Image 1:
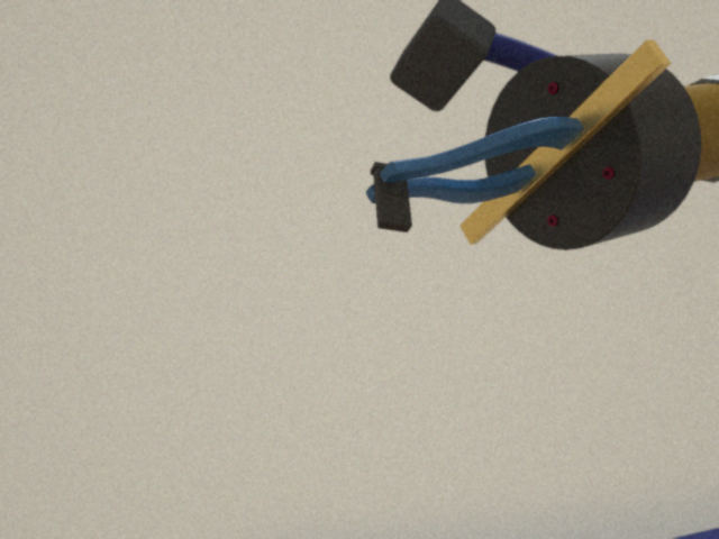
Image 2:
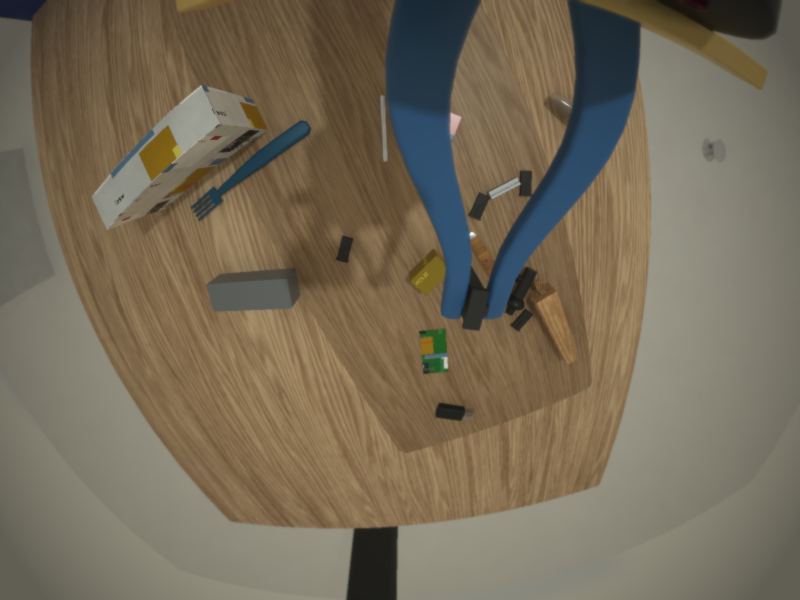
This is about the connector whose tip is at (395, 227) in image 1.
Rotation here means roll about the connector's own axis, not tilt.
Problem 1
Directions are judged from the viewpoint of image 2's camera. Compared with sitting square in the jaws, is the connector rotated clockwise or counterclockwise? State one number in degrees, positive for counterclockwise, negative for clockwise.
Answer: -7
